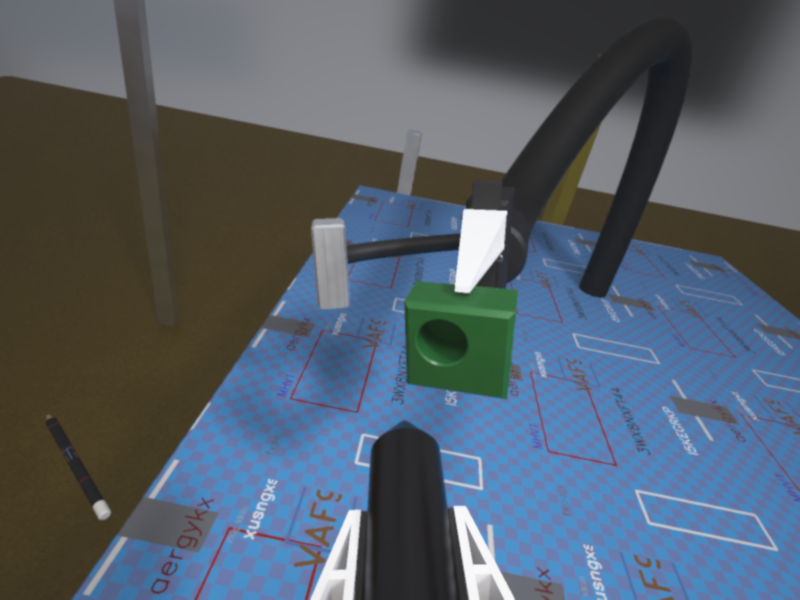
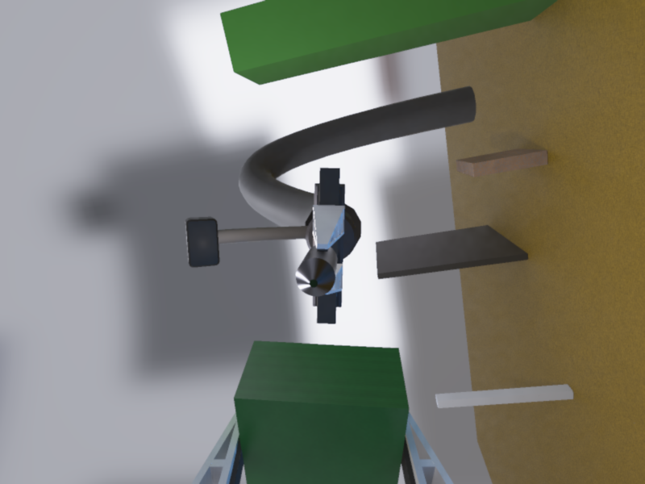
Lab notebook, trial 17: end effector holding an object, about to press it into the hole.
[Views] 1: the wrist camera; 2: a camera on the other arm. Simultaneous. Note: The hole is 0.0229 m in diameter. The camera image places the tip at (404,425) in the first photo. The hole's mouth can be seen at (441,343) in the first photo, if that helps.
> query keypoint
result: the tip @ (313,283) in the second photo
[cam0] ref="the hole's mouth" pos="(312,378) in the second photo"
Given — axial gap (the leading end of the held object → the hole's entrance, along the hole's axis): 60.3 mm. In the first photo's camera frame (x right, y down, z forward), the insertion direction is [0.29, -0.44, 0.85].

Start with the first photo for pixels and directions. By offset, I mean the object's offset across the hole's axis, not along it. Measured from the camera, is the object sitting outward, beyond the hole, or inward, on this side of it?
Inward
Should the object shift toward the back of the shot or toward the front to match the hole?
Toward the back
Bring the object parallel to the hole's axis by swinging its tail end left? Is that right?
Yes
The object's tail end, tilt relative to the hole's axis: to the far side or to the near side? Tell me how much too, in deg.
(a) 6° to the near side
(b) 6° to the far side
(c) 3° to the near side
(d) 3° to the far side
a
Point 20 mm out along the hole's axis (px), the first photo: (431,368)
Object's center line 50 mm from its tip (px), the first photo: (410,580)
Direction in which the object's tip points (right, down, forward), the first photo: [-0.02, -0.44, 0.90]
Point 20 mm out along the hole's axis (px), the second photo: (317,338)
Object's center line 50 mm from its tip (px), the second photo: (320,263)
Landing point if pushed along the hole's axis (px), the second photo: (296,378)
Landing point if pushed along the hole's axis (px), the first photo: (442,333)
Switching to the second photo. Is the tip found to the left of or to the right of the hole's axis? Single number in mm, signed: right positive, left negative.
-5.3
